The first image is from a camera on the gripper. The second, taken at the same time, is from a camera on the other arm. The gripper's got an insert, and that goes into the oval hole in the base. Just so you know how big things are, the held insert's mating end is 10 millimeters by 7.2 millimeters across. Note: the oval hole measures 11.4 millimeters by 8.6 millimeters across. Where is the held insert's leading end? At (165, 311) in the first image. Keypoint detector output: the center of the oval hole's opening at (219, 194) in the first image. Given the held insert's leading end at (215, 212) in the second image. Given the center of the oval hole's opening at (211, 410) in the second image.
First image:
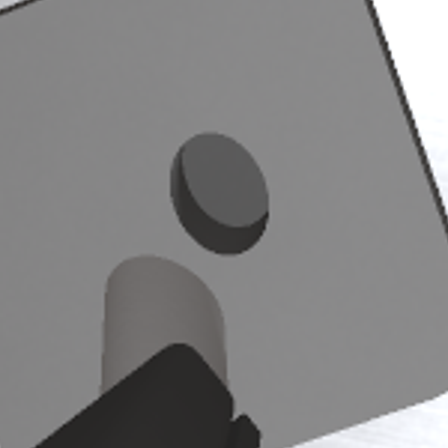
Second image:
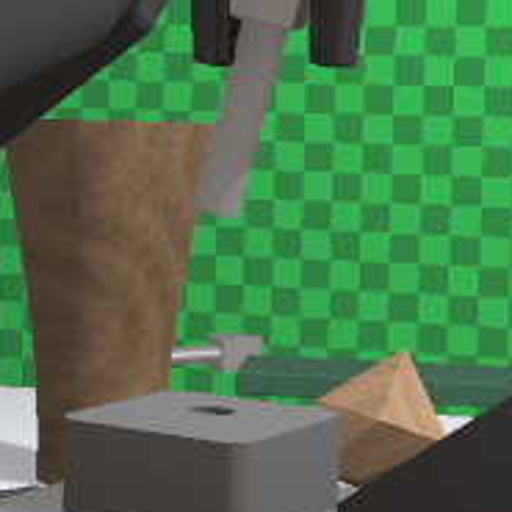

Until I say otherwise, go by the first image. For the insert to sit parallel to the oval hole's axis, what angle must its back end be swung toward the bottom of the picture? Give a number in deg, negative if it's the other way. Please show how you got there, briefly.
Tip at (165, 311)
10 mm back along its center line: (165, 383)
If it were straight, that would be at (150, 346)
The difference has a component of 37.4 px toward the bottom of the picture
At about 14.63 px/mm, that's 37.4 / 14.63 = 2.6 mm
Its back end leans asin(2.6 / 10) = 15° that way, so its tip points toward the top of the picture
So: -15

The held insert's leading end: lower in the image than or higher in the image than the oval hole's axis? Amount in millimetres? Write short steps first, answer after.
Tip at (165, 311), oval hole at (219, 194)
Gap along the axis ≈ 43.3 mm
Pushed straight in, it lands at (211, 197)
Its miss has a component of 3.3 px toward the bottom of the picture
Scale that way ≈ 11.07 px/mm
Offset = 3.3 / 11.07 = 0.3 mm
So: 0.3 mm lower

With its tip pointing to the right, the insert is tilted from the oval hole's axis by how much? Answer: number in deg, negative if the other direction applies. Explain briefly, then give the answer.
Tip at (165, 311)
10 mm back along its center line: (165, 383)
If it were straight, that would be at (150, 346)
The difference has a component of 14.8 px to the right
At about 15.04 px/mm, that's 14.8 / 15.04 = 1.0 mm
Its back end leans asin(1.0 / 10) = 6° that way, so its tip points to the left
So: -6

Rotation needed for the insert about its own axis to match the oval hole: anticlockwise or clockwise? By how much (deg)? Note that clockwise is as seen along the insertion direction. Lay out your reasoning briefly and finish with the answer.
Across its tip, its midline runs from (126, 339) to (204, 282)
Matched to the oval hole, that would run from (118, 327) to (212, 294)
So it's rolled about 18° anticlockwise
So: 18 deg clockwise

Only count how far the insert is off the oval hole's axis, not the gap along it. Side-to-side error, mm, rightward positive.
-0.7 mm

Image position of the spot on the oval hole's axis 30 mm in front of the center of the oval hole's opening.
(191, 266)

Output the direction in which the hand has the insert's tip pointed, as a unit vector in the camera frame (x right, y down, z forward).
[0.03, -0.57, 0.82]

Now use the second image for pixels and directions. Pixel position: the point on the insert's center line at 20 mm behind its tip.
(238, 123)

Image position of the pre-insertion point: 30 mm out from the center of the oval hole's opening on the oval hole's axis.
(215, 273)

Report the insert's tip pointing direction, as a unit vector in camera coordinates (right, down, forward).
[-0.25, 0.95, 0.16]

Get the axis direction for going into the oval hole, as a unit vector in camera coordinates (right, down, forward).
[-0.02, 1.00, 0.01]

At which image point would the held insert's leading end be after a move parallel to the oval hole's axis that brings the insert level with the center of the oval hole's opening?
(210, 410)

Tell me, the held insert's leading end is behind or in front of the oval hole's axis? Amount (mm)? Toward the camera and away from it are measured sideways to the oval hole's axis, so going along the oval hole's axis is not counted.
0.6 mm in front

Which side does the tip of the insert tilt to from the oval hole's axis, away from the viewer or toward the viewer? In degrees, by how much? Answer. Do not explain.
9 deg away

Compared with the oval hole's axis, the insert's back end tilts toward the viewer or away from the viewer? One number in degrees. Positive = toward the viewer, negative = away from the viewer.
+9

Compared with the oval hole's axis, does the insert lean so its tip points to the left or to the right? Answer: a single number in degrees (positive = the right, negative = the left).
-13

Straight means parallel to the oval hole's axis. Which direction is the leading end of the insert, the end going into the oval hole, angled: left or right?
left
